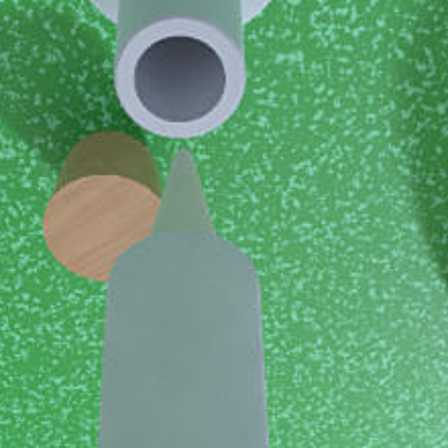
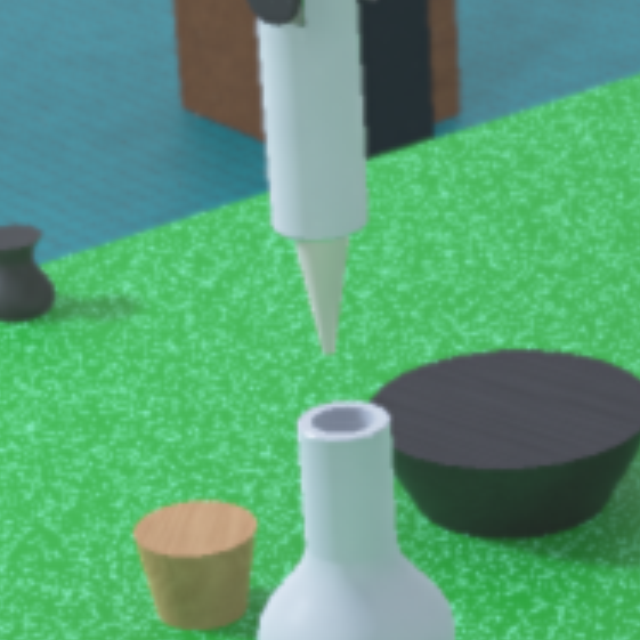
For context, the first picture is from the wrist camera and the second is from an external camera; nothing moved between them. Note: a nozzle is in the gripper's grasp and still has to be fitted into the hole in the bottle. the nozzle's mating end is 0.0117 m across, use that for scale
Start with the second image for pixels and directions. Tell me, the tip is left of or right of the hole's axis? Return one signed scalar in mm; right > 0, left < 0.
-2.1
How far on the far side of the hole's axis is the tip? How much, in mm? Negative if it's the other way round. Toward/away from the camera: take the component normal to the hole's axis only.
1.3
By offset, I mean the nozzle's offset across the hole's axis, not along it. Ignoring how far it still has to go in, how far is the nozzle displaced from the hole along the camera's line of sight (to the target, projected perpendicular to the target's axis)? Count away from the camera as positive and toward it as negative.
+1.3 mm
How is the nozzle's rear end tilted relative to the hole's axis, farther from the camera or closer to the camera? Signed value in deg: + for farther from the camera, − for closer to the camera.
0
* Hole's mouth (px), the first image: (179, 80)
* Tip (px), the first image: (183, 156)
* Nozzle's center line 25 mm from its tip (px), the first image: (183, 278)
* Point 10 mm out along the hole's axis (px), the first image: (179, 122)
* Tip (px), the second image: (329, 352)
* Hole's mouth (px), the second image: (343, 419)
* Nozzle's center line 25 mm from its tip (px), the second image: (321, 233)
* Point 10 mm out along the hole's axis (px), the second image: (340, 373)
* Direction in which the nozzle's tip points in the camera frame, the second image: [0.06, 0.86, 0.51]
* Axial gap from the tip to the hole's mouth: 14.3 mm
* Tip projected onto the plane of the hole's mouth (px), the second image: (333, 417)
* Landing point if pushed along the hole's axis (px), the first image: (183, 96)
